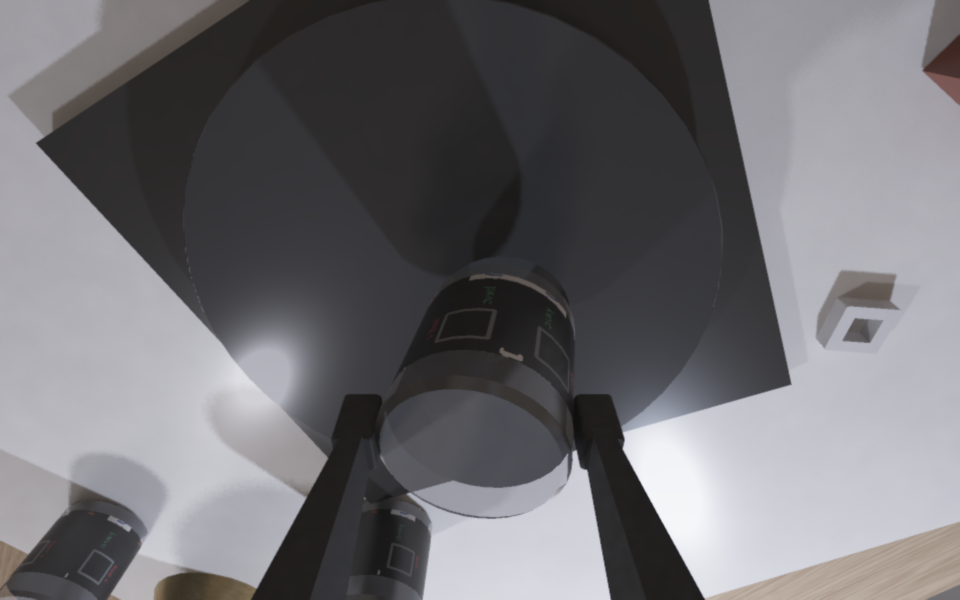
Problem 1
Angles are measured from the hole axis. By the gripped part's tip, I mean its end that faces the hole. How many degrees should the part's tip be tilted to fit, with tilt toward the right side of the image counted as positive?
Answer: -7°
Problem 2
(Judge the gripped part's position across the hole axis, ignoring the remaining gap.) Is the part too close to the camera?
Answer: Yes.
